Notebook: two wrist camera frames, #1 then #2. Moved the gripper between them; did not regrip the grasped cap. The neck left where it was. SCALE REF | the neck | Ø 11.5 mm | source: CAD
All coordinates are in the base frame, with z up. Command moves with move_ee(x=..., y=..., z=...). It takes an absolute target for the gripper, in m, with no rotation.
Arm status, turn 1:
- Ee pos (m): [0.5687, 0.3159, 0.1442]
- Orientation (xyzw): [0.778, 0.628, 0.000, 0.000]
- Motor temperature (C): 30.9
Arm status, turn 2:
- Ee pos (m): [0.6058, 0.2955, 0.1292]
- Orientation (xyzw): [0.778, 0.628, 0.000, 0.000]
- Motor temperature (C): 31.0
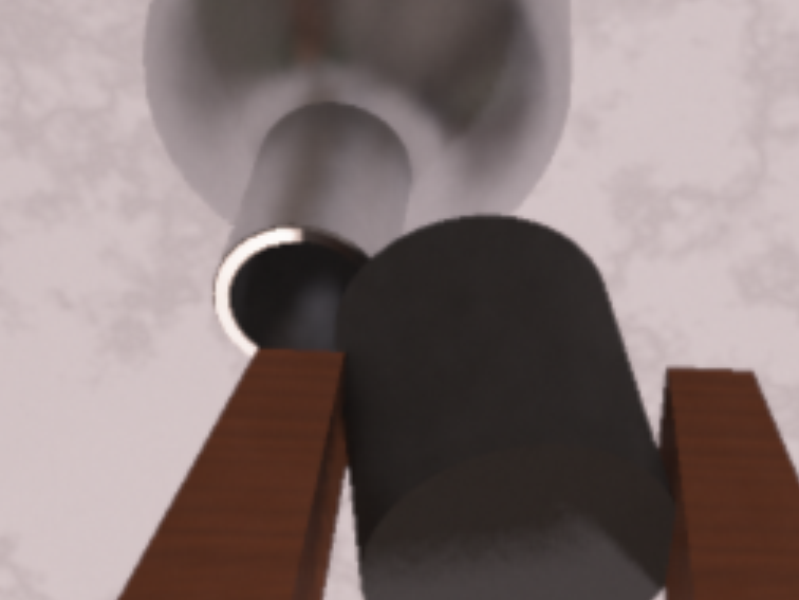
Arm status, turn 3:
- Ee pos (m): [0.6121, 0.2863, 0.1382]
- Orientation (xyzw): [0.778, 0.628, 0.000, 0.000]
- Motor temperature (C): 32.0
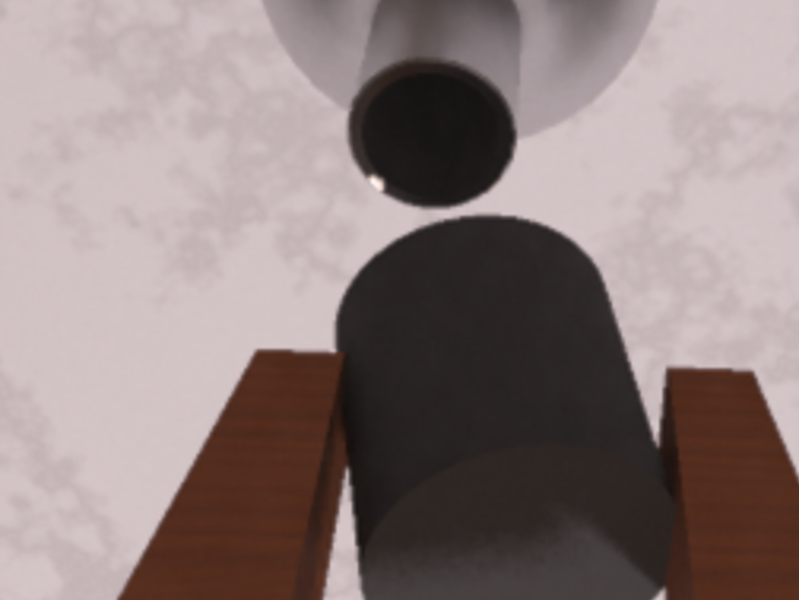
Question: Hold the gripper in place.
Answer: move_ee(x=0.6121, y=0.2863, z=0.1382)
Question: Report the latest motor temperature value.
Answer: 32.0 C
